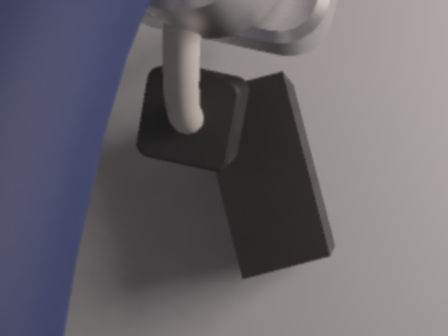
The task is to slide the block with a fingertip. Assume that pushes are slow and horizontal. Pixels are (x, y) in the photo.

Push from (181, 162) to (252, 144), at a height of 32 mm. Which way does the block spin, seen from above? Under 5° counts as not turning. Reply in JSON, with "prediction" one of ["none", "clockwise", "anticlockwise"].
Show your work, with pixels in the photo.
In the photo, it goes mostly right.
The center of mass is at (270, 174).
The push's line passes above the center of mass.
Pushing right, above the center of mass, turns it clockwise.
Answer: {"prediction": "clockwise"}
